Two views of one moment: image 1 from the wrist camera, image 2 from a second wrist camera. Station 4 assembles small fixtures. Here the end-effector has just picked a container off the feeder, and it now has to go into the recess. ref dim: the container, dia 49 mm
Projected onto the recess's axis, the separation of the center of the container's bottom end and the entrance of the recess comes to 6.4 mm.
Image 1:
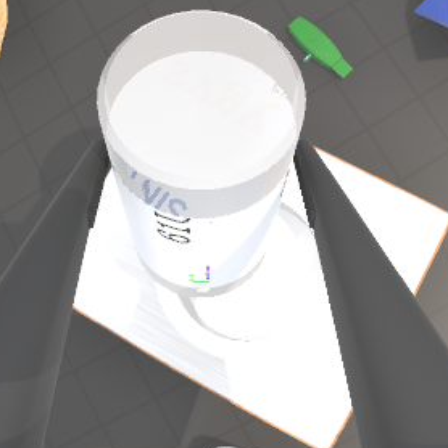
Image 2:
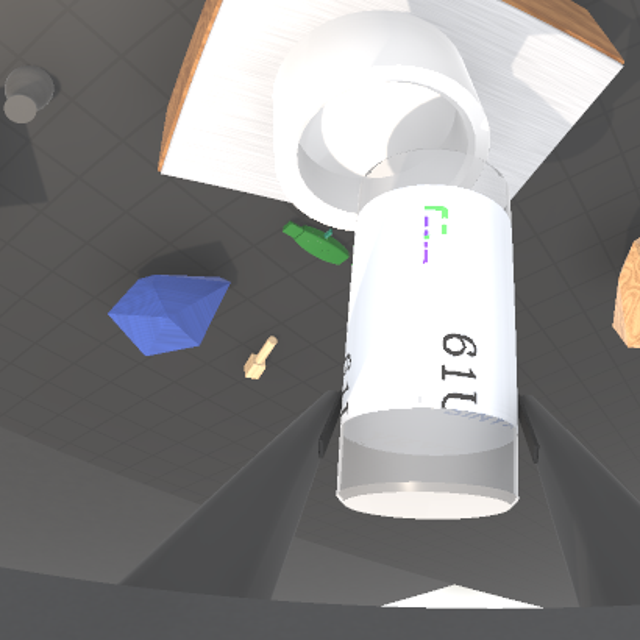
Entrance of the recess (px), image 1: [245, 266]
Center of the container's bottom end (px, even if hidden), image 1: [201, 234]
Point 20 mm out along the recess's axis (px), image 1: [237, 261]
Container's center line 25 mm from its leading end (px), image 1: [201, 209]
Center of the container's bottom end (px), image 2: [434, 191]
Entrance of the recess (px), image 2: [384, 157]
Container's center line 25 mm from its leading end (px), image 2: [432, 257]
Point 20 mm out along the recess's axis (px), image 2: [393, 199]
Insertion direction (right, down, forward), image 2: [-0.18, -0.84, 0.51]
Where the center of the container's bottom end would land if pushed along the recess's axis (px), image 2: [430, 178]
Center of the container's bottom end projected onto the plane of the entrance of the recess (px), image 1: [204, 236]
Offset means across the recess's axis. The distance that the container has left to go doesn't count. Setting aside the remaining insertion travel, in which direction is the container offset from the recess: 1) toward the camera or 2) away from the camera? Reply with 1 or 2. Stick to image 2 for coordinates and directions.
2
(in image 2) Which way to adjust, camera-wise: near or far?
Near.
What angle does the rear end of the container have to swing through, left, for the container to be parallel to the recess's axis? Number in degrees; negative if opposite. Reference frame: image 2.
-13
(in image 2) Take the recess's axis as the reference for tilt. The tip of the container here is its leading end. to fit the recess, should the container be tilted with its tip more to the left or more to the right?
left
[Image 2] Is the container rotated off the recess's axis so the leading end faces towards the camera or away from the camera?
Towards
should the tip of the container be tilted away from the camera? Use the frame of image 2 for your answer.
yes
